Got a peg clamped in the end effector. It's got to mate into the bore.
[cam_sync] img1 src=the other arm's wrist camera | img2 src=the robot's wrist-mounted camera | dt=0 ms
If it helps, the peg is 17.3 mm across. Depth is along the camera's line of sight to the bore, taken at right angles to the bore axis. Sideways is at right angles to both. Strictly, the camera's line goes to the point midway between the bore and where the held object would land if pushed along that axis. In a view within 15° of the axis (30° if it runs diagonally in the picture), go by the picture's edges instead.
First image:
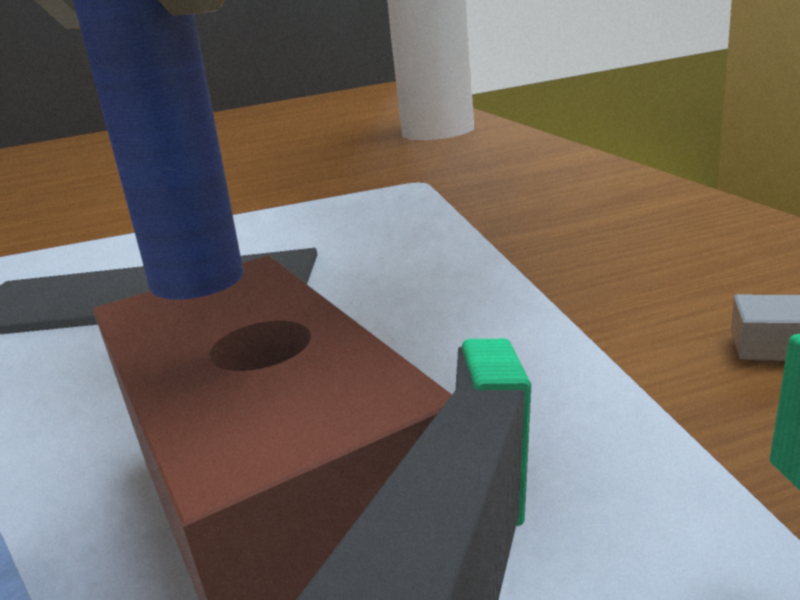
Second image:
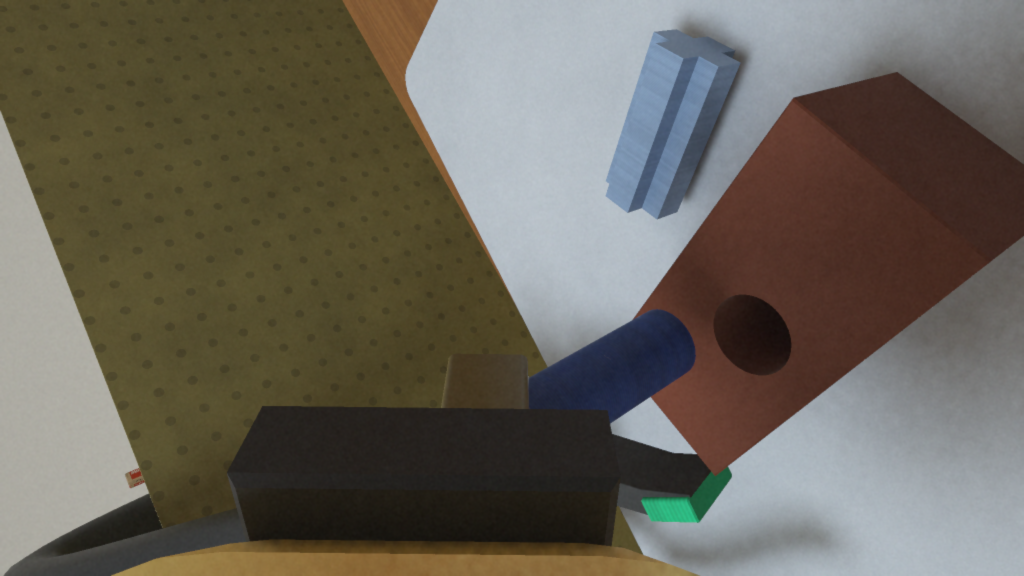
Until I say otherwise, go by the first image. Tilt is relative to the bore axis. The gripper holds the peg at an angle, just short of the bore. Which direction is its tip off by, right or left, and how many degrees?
Left, 2 degrees
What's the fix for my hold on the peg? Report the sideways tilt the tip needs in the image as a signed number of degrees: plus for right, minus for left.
2°
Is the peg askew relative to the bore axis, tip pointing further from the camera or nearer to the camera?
Further
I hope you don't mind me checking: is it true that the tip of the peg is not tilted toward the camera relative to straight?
Yes
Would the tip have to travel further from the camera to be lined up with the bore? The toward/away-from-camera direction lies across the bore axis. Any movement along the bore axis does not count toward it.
Yes
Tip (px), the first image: (197, 278)
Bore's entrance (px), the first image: (260, 344)
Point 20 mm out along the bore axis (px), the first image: (239, 255)
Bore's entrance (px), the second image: (750, 335)
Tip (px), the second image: (666, 342)
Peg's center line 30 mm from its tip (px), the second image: (577, 396)
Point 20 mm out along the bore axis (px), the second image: (701, 364)
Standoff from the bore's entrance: 20 mm
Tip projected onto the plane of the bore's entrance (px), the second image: (714, 316)
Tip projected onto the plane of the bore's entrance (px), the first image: (221, 368)
